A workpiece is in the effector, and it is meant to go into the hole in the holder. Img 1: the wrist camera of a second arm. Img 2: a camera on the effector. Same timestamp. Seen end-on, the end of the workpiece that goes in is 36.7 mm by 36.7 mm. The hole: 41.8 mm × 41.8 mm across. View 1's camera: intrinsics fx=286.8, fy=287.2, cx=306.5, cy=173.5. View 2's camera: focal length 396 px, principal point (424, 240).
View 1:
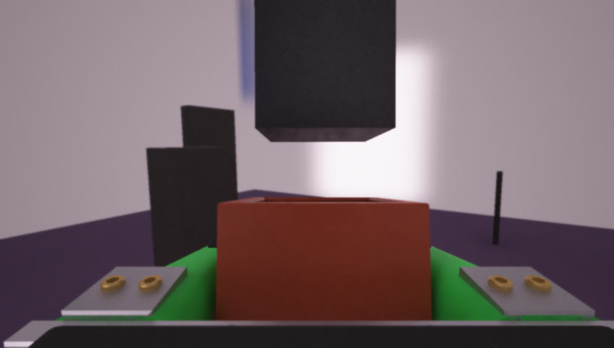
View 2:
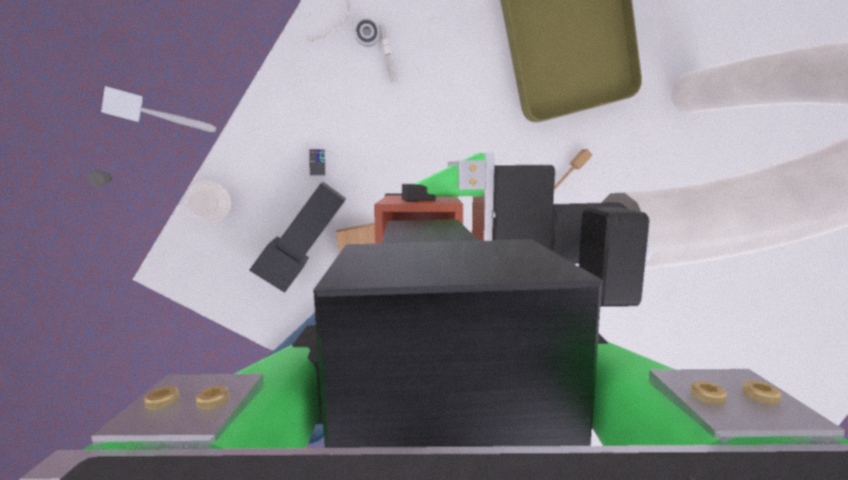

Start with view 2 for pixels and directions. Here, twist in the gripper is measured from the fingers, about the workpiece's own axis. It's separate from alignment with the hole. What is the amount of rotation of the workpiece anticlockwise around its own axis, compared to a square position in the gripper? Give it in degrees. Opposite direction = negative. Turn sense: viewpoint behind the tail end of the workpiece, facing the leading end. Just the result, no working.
0
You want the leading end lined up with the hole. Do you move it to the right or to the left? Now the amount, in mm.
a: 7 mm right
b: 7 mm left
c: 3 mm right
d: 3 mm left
d
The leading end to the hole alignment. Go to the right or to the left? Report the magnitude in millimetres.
left, 3 mm
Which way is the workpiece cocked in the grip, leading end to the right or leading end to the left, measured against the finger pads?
left
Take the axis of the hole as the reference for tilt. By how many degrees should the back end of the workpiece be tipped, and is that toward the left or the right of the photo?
4°, toward the left.
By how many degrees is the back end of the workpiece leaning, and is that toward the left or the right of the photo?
4°, toward the right.
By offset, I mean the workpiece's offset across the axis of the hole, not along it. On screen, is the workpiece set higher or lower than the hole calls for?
higher
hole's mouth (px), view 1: (318, 199)
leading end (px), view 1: (321, 136)
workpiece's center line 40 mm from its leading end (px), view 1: (320, 12)
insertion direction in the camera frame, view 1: [0.00, 1.00, -0.05]
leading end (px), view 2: (423, 254)
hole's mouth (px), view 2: (418, 248)
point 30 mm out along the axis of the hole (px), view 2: (417, 260)
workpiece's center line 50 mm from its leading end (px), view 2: (429, 281)
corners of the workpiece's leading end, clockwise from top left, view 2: (387, 221), (458, 219), (458, 286), (390, 289)
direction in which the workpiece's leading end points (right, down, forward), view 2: [-0.05, -0.18, 0.98]
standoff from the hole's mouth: 20 mm
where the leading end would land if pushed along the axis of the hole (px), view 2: (424, 246)
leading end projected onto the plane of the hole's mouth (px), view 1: (321, 199)
